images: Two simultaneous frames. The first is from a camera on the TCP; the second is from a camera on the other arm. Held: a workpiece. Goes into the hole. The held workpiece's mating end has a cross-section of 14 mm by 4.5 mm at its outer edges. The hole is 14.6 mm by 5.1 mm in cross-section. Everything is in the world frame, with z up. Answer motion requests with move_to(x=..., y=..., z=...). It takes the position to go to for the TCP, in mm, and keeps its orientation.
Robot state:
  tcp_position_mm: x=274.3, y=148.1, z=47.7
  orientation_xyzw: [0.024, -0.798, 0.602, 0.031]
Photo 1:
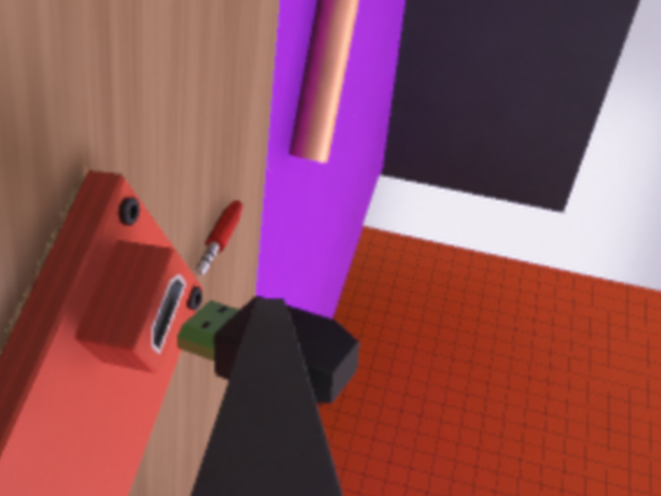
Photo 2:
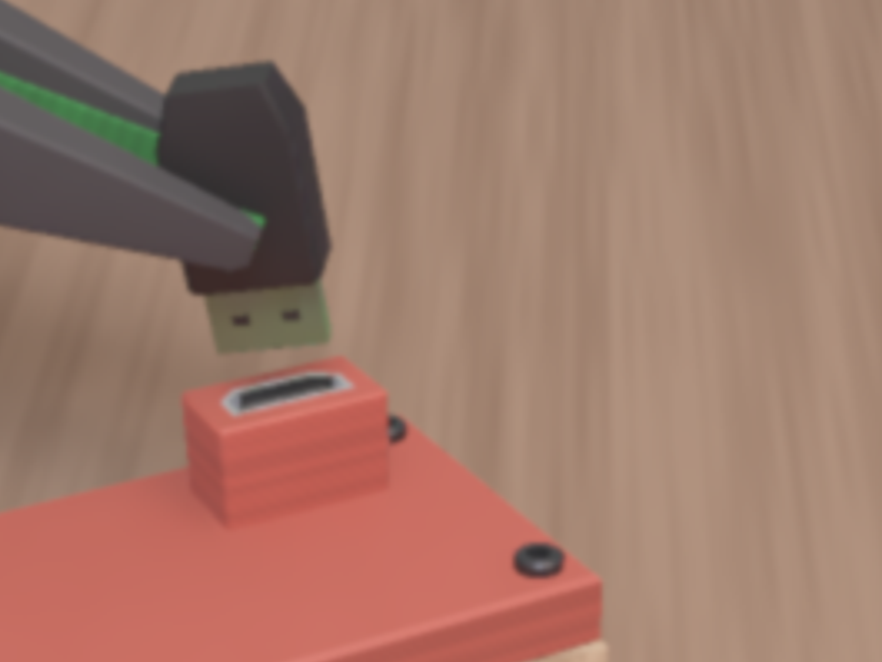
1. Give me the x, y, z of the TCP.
x=274.3, y=148.1, z=47.7
